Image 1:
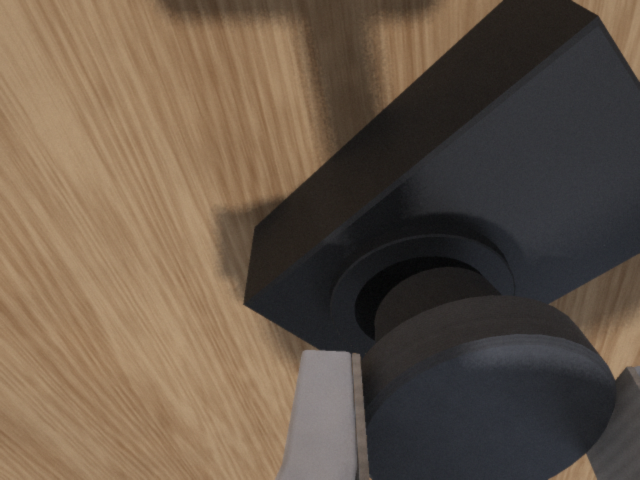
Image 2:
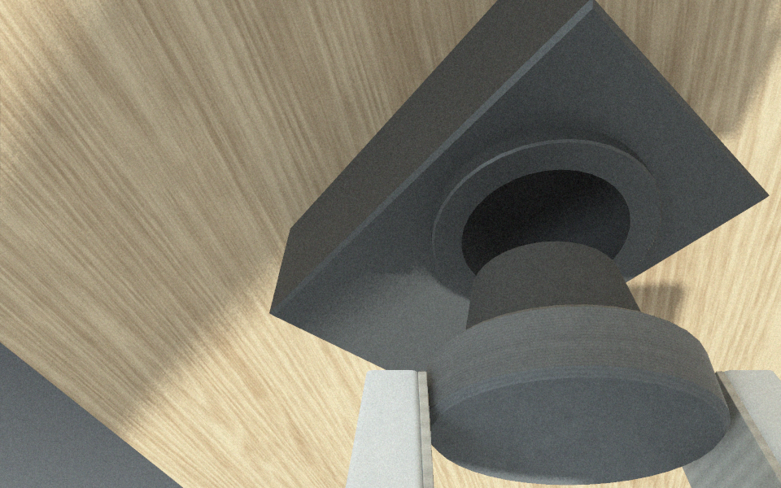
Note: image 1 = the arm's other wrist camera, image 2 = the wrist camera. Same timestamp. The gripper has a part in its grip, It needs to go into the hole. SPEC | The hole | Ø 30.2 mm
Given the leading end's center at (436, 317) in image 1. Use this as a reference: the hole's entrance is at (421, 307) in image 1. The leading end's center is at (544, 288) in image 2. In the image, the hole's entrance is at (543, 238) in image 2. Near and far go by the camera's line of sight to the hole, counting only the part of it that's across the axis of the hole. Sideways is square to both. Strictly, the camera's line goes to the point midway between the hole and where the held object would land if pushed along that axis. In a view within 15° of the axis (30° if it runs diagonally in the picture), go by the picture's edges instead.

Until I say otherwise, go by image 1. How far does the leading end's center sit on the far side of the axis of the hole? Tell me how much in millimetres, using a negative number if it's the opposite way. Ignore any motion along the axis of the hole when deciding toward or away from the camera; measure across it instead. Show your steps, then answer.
Image 1: leading end at (436, 317), hole at (421, 307)
Image 2: leading end at (544, 288), hole at (543, 238)
Let g be the gap along the axis, d the offset away from image 1's camera, and s the offset to the right in image 1
s ≈ 2.4 mm
In image 1 it looks 2.7 mm out along the axis: 0.75 g + 0.66 d - 0.01 s = 2.7
In image 2 it looks 8.7 mm out along the axis: 0.69 g - 0.72 d - 0.02 s = 8.7
Solving: g = 7.8 mm, d = -4.7 mm
Final answer: -4.7

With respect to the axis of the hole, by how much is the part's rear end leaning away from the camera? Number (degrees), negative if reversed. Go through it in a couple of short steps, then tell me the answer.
If it were straight, the part would be seen about 50° from end-on
It's seen about 46° from end-on
Its rear end leans 50 - 46 = 4° towards the camera, so its leading end points away from the camera
Final answer: -4

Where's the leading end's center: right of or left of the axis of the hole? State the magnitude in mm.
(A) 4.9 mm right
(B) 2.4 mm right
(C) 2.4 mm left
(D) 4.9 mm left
B

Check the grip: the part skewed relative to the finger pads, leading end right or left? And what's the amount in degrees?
left, 4°

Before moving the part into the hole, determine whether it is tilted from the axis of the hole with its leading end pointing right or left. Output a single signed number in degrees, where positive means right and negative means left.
-6

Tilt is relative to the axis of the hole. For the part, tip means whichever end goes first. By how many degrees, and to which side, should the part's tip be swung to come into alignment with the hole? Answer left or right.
6 degrees, right
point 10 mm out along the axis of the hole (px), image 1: (430, 342)
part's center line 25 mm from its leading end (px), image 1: (481, 422)
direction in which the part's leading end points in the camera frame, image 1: [-0.09, -0.54, 0.84]
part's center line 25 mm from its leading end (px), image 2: (565, 425)
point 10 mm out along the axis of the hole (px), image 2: (556, 277)
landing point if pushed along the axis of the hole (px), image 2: (535, 259)
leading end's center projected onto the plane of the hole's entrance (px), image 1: (429, 290)
